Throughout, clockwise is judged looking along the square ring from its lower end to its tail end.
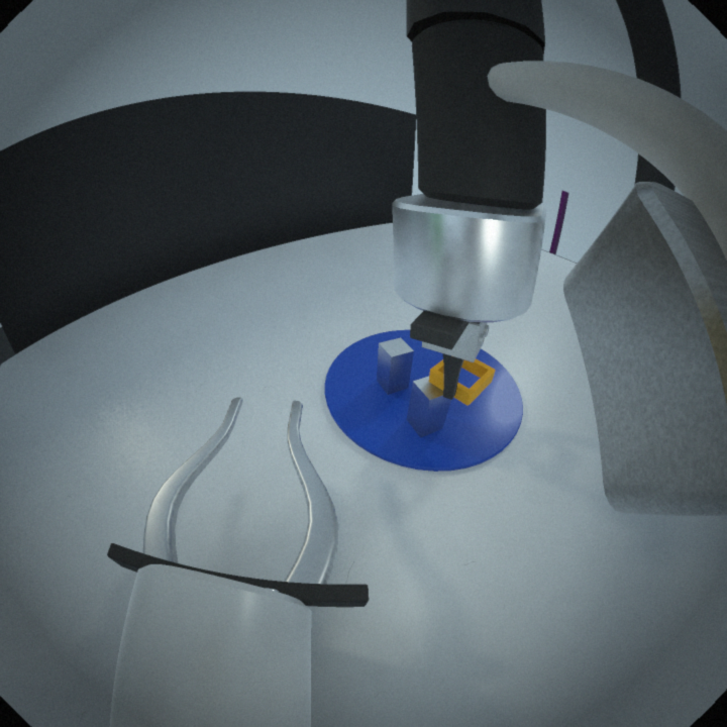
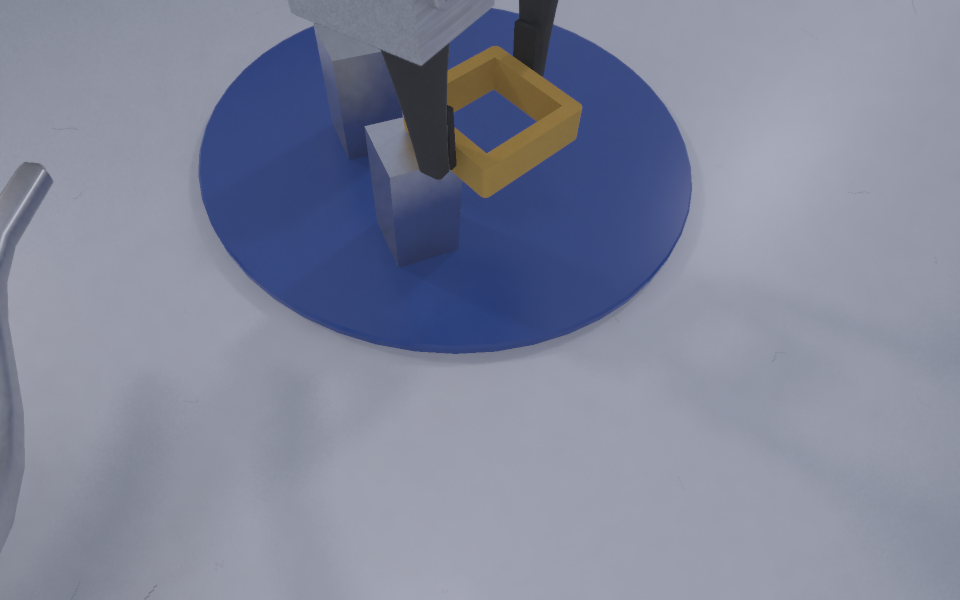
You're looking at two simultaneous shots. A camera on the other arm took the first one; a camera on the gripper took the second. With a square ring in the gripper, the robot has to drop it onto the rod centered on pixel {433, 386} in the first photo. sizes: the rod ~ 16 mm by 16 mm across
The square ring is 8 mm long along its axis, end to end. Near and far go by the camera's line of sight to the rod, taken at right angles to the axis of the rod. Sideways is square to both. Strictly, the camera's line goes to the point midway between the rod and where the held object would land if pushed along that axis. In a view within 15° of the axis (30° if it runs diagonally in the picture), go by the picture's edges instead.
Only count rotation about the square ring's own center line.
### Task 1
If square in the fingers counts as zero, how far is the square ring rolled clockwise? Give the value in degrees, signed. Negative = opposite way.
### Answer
-15.3
